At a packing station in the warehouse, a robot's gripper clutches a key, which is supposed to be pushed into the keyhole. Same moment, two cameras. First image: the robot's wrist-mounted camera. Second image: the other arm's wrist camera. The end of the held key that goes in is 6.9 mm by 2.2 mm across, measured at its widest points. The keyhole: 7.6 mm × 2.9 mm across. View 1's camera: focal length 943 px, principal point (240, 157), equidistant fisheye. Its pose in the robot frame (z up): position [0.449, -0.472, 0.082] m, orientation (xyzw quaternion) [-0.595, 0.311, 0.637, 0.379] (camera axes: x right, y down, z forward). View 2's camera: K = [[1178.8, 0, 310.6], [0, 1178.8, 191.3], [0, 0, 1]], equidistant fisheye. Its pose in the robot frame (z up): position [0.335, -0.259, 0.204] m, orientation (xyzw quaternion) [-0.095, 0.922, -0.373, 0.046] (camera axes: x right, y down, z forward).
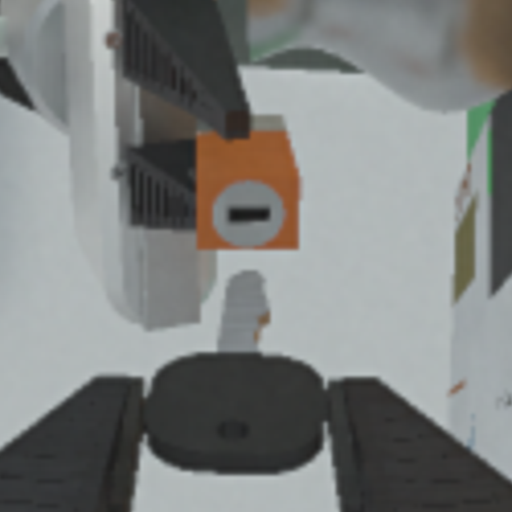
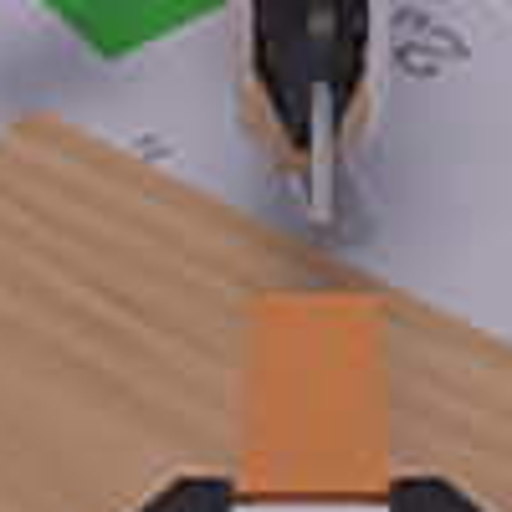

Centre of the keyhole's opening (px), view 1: (248, 214)
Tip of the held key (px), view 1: (250, 276)
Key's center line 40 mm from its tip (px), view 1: (234, 424)
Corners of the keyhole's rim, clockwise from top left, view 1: (226, 207), (269, 206), (269, 221), (226, 222)
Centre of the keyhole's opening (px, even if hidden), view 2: (311, 355)
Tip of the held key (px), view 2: (321, 228)
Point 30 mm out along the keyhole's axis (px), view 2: (311, 193)
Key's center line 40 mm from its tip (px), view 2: (320, 42)
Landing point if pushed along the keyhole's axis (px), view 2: (323, 351)
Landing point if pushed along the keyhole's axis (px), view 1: (244, 221)
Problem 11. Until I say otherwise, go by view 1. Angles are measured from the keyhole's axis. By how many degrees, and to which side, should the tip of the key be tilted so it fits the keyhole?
6° to the left
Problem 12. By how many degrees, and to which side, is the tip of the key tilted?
6° to the right
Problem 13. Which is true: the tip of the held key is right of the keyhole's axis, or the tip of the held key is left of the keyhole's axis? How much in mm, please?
Left, 1 mm
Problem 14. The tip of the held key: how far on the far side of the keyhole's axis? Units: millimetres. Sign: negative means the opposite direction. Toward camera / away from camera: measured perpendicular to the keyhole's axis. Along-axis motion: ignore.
1
